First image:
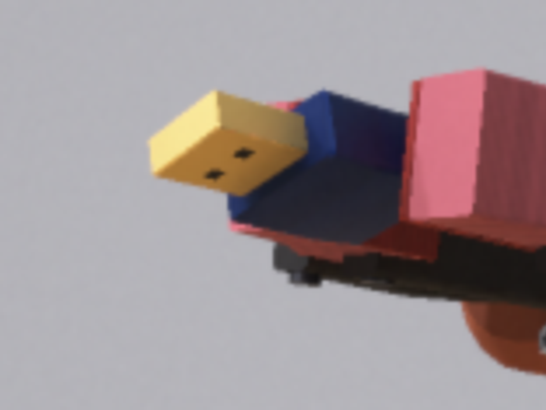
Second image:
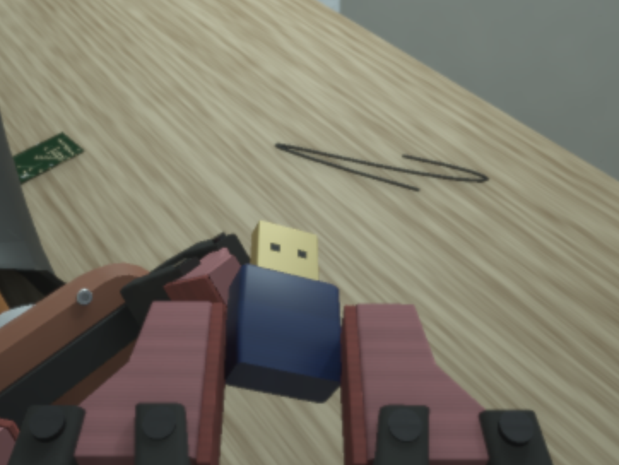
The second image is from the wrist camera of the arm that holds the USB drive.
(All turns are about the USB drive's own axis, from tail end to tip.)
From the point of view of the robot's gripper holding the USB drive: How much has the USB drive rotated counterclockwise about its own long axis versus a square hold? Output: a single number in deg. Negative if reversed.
-21

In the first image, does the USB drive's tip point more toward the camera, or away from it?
toward

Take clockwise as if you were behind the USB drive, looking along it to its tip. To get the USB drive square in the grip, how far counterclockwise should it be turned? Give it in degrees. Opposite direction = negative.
21

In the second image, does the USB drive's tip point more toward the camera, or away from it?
away
